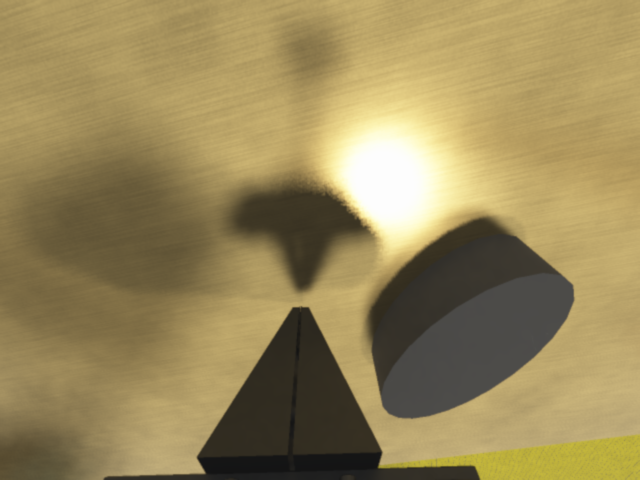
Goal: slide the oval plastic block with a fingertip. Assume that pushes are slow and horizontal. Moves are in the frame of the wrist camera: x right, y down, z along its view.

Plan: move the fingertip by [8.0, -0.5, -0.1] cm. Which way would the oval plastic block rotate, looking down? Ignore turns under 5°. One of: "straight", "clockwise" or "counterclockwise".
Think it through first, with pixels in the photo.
The push goes from [301, 312] to [440, 304].
In the photo, it goes mostly right.
The center of mass is at [450, 337]. Projected to the push's height, it's at [446, 329].
The push's line passes above the center of mass.
Pushing right, above the center of mass, turns it clockwise.
Answer: clockwise
